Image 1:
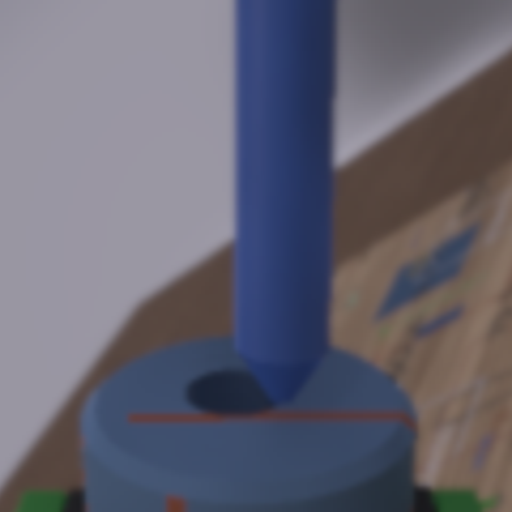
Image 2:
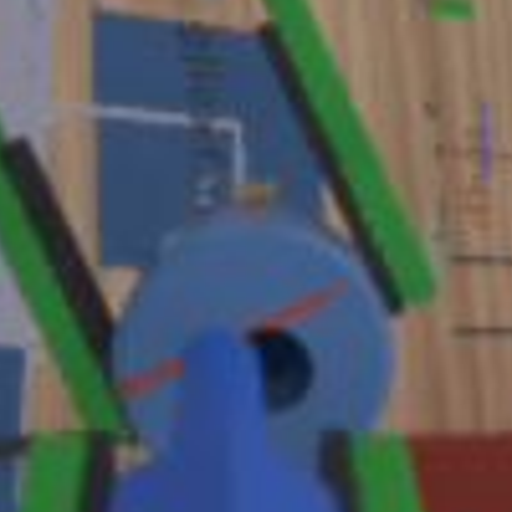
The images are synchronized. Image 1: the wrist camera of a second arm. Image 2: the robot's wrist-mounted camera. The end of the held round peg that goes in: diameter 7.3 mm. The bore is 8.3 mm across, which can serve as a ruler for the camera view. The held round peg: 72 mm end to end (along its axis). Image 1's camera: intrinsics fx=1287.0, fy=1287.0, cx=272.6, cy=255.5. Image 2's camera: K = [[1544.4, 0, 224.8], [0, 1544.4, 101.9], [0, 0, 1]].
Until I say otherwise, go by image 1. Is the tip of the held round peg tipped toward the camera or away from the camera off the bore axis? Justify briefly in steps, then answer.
Tip at [282, 400]
20 mm back along its center line: [285, 147]
If it were straight, that would be at [283, 153]
The difference has a component of 7.2 px away from the camera
At about 4.0 px/mm, that's 7.2 / 4.0 = 1.8 mm
Its rear end leans asin(1.8 / 20) = 5° that way, so its tip points toward the camera
So: Toward

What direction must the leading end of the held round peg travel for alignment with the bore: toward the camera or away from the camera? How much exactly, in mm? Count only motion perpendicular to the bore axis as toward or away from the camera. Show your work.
Tip at [282, 400], bore at [235, 392]
Gap along the axis ≈ 1.1 mm
Pushed straight in, it lands at [282, 412]
Its miss has a component of 21.0 px toward the camera
Scale that way ≈ 5.96 px/mm
Offset = 21.0 / 5.96 = 3.5 mm
So: 3.5 mm away
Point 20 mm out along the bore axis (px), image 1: [233, 154]
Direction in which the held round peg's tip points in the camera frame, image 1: [-0.01, 0.96, 0.28]
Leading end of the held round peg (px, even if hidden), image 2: [218, 354]
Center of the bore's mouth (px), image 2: [270, 370]
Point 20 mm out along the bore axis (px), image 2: [270, 420]
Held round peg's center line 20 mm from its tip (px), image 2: [218, 423]
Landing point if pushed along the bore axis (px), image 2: [218, 352]

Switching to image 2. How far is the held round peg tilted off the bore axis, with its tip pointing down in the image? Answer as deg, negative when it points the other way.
-5

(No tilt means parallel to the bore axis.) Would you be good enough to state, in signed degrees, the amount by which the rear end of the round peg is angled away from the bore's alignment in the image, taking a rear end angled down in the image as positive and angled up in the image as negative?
+5°

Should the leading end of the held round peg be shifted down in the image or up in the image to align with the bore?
Down

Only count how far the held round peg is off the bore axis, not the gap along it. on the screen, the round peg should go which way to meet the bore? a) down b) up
a
